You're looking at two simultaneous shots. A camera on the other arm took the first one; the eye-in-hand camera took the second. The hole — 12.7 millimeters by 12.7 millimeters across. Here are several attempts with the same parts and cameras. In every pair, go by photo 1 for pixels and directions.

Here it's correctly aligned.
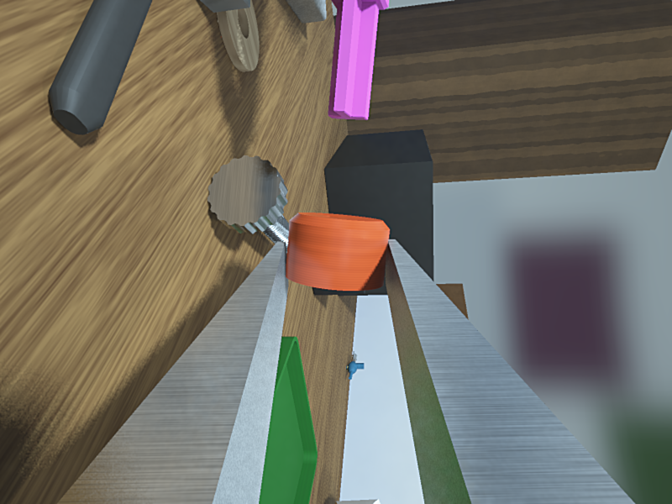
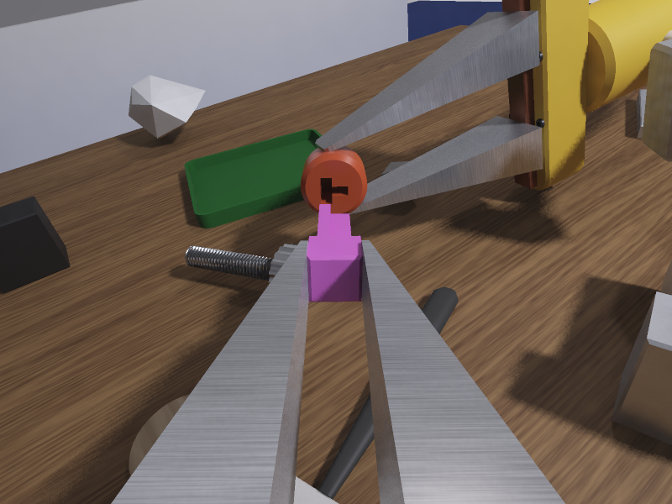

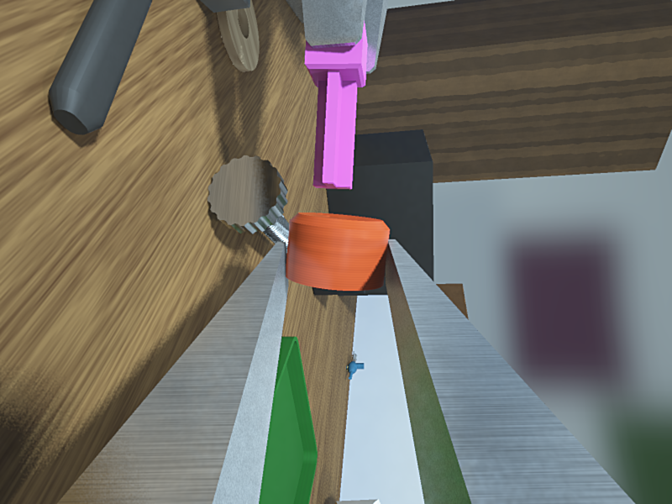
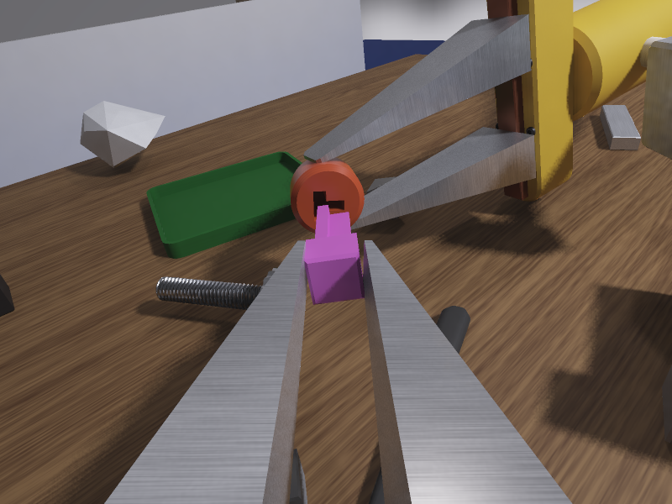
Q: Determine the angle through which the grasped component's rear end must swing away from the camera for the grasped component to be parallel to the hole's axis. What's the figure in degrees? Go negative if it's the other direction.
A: -7

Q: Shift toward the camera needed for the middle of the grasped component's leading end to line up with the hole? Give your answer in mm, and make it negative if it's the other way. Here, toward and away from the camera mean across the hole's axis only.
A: -0.7

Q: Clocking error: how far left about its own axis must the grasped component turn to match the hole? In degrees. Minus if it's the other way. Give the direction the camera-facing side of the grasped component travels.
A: 8
